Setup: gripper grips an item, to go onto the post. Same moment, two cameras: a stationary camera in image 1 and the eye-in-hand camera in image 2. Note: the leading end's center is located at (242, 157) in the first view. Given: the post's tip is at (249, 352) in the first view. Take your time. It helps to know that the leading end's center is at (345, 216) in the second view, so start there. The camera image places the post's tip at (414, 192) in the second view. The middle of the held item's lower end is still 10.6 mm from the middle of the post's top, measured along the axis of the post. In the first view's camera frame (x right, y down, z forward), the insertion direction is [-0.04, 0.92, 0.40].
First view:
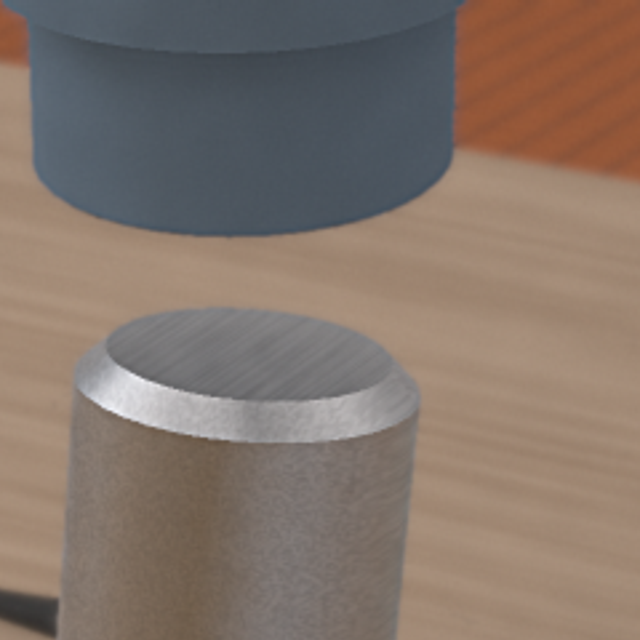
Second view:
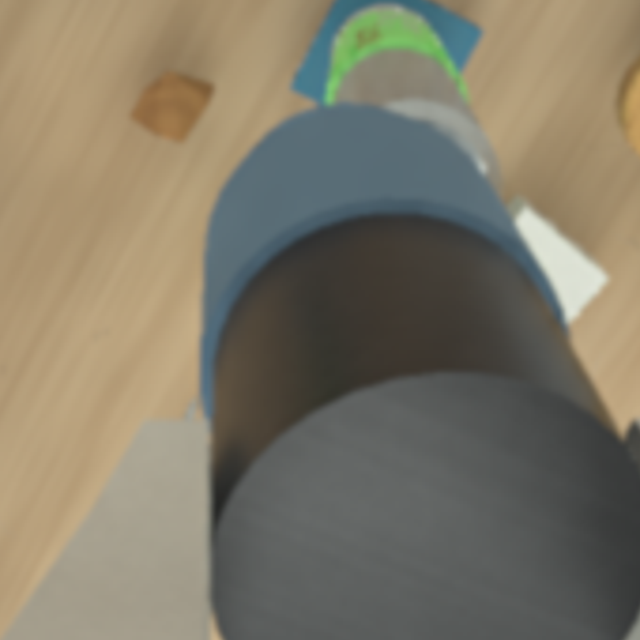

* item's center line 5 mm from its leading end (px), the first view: (241, 85)
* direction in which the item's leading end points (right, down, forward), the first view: [0.05, 0.88, 0.48]
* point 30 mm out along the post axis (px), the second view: (427, 256)
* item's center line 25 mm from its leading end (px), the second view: (367, 298)
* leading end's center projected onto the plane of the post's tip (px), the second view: (346, 196)
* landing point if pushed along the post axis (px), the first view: (229, 311)
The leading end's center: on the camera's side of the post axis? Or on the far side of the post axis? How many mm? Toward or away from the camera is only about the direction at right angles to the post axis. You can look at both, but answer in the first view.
8.4 mm to the far side
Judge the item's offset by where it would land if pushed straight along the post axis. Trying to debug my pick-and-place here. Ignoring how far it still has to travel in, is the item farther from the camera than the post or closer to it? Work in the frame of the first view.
Farther
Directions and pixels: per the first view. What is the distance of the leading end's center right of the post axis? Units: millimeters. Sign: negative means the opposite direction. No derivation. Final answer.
-1.5
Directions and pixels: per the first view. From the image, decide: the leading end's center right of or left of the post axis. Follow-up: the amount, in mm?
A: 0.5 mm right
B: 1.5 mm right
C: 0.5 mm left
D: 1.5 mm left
D
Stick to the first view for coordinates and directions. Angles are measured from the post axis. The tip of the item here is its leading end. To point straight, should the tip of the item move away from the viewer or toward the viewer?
toward
